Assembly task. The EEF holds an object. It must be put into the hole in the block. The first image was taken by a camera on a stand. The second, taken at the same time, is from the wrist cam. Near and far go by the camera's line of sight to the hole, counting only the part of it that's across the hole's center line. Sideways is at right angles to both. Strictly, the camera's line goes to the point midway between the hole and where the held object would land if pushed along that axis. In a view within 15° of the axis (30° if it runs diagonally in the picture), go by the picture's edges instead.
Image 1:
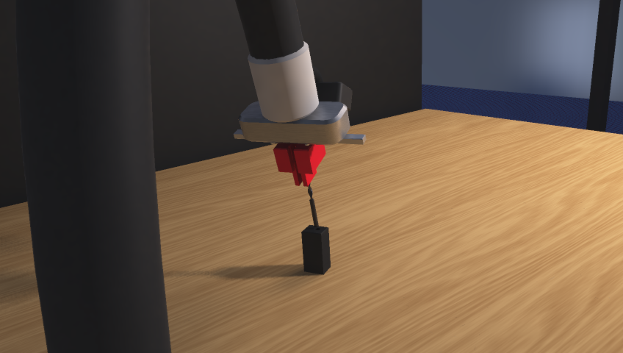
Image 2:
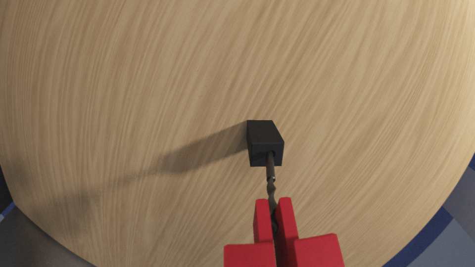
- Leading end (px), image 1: (316, 226)
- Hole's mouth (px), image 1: (317, 229)
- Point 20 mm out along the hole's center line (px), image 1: (316, 210)
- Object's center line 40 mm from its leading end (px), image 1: (309, 188)
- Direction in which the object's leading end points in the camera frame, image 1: [0.17, 0.95, 0.24]
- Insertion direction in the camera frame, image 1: [0.06, 0.95, 0.31]
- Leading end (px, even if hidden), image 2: (269, 153)
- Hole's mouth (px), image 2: (270, 154)
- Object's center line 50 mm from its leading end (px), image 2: (272, 210)
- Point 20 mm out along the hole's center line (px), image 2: (276, 171)
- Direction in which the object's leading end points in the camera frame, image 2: [0.11, -0.38, 0.92]
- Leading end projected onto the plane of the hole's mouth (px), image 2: (268, 152)
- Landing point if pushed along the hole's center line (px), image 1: (316, 228)
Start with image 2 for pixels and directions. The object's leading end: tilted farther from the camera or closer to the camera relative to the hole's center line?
Farther
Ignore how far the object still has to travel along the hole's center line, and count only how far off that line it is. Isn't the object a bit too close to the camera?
Yes
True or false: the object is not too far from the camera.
True
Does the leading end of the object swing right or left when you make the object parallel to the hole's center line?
Left
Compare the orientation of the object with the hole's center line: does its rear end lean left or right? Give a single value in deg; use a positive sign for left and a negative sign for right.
7
